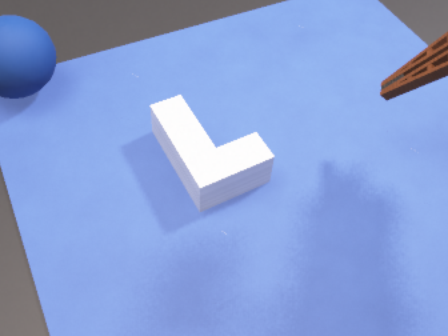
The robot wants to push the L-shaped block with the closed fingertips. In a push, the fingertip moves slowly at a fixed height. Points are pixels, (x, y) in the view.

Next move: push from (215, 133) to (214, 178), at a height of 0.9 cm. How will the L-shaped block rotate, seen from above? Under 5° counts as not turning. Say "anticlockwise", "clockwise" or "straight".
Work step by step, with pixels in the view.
In the view, it goes mostly down.
The center of mass is at (204, 155).
The push's line passes right of the center of mass.
Pushing down, right of the center of mass, turns it clockwise.
Answer: clockwise
